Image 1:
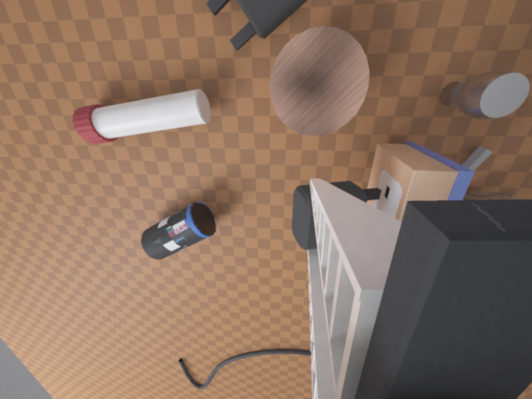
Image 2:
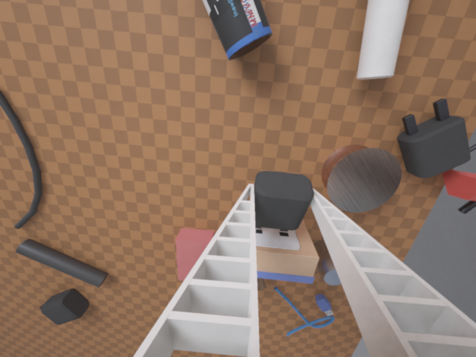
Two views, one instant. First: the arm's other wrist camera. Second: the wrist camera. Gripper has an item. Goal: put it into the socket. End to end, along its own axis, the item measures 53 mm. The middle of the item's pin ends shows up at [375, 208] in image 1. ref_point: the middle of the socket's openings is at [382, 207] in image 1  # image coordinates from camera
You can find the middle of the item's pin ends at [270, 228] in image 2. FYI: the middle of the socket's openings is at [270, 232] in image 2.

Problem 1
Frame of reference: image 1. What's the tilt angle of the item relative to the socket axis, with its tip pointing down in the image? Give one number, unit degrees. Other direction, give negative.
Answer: -9

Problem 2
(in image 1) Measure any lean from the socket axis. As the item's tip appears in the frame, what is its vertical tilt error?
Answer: Tip tilted up

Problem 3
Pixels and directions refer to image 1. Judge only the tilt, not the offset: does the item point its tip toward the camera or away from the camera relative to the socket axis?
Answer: Away

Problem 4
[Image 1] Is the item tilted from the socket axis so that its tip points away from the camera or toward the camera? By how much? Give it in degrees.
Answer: Away, 18°
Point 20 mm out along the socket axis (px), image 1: [350, 206]
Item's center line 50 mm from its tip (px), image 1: [302, 217]
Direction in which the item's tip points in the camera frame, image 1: [0.97, -0.11, 0.20]
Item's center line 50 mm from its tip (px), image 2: [283, 185]
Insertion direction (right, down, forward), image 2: [-0.09, 0.91, 0.40]
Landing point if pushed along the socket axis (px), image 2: [269, 232]
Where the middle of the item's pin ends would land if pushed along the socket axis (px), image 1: [382, 209]
